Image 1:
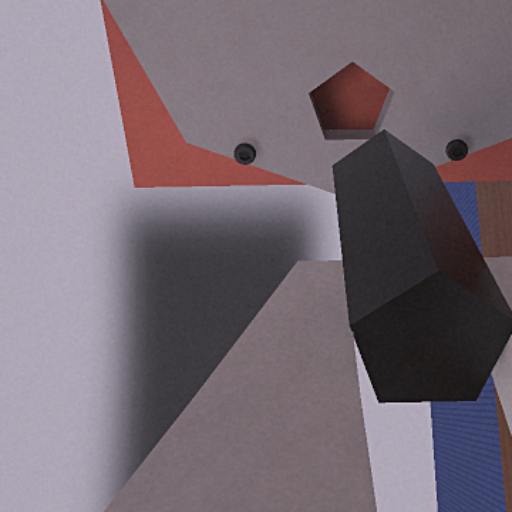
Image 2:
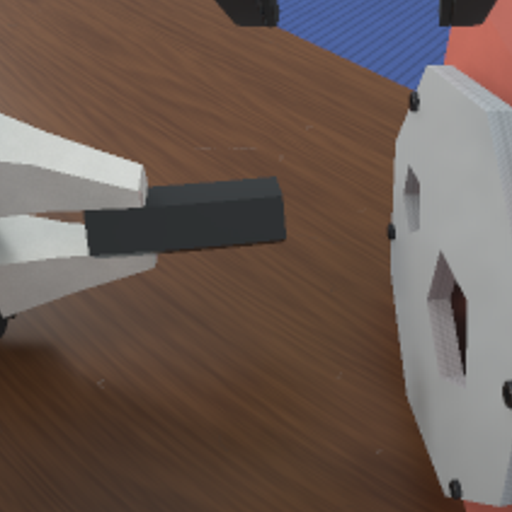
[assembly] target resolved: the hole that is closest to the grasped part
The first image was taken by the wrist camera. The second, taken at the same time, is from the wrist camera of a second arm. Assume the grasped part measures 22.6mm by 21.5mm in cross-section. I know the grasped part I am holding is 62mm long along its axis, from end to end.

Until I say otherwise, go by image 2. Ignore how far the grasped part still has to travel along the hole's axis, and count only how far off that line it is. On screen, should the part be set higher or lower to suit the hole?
higher
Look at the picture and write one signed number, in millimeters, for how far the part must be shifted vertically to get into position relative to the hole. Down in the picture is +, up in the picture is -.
-1.8 mm
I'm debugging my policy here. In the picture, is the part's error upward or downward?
Downward
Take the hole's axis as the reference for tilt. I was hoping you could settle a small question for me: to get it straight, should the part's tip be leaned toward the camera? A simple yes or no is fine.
Yes
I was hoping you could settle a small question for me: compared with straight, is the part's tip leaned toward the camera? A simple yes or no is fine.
No
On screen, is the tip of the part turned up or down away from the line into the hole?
up
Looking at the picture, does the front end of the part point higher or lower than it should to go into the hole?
higher
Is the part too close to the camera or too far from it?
Too far
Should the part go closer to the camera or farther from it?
Closer
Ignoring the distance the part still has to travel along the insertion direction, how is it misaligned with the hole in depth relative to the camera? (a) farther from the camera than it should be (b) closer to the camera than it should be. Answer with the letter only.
a
